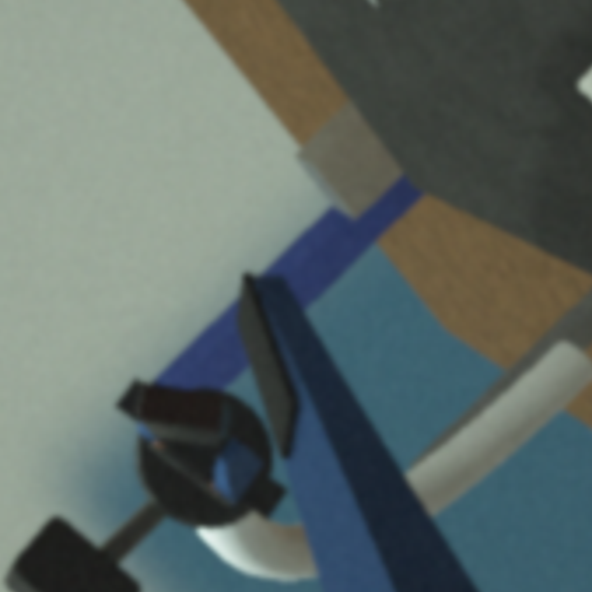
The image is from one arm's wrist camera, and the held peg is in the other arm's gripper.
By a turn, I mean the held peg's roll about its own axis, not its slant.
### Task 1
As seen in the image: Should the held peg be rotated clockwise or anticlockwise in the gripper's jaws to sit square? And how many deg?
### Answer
28 degrees clockwise
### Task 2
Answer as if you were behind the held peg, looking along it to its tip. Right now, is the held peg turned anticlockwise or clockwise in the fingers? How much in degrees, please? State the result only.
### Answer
28 degrees clockwise
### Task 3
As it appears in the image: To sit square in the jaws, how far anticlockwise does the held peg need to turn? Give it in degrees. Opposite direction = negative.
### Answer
-28
